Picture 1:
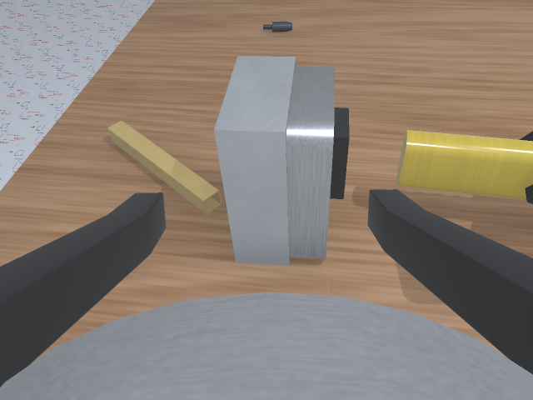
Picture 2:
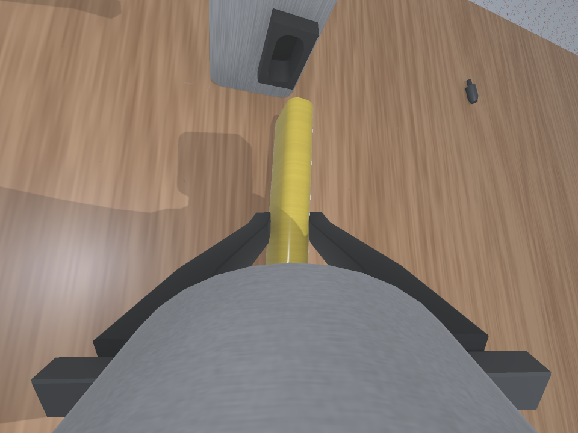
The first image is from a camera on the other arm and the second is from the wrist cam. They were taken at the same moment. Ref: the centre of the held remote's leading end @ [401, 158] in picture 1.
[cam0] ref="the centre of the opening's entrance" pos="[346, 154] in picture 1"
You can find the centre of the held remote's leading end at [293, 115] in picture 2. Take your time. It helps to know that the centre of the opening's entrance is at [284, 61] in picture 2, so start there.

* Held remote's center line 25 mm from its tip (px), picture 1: [441, 162]
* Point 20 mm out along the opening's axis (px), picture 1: [377, 155]
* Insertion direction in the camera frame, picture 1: [-0.99, -0.04, 0.12]
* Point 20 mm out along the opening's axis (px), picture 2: [285, 85]
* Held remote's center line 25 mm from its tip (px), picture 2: [291, 146]
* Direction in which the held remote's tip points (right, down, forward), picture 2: [0.05, -0.98, 0.20]
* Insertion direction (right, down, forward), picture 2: [-0.04, -0.98, 0.18]
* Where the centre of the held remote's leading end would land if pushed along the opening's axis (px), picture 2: [291, 72]
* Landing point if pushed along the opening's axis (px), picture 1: [345, 157]
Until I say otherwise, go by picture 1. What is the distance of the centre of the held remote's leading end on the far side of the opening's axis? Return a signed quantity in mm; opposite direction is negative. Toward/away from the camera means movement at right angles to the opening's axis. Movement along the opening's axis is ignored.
11.5
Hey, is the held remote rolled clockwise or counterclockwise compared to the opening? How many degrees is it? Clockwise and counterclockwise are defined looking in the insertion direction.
3° clockwise
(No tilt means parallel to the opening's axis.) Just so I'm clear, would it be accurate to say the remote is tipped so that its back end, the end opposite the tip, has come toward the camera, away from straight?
Yes
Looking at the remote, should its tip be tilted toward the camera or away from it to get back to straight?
toward
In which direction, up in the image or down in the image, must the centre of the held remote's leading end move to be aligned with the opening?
Up
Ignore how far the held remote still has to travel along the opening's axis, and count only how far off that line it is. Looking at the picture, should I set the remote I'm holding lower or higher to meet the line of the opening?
higher
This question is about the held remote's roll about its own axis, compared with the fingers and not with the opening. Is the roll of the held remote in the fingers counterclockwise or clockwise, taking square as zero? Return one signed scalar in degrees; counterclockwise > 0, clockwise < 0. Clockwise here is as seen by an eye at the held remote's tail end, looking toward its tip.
-21
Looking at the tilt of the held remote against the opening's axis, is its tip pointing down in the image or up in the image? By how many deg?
4° up
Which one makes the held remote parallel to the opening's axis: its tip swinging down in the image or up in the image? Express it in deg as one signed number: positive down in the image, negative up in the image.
4
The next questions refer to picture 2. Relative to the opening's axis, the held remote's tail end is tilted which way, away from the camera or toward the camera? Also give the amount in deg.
1° toward
